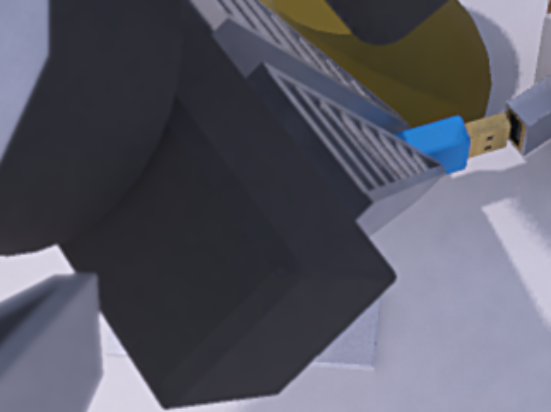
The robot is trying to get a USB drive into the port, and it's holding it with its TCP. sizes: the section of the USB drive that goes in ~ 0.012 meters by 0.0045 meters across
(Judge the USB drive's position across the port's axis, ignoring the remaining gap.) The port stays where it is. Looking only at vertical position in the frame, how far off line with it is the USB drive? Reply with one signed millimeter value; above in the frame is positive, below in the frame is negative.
+1 mm
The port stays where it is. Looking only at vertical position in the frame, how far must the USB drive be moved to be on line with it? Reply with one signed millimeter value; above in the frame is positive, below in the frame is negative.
-1 mm
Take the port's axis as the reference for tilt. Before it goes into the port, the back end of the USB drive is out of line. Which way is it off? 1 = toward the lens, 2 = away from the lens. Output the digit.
2
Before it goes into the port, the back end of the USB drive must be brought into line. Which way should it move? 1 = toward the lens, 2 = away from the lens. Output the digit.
1
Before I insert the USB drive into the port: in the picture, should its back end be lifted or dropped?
Dropped
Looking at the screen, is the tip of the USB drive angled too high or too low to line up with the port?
Too low
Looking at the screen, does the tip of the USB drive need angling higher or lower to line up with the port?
Higher
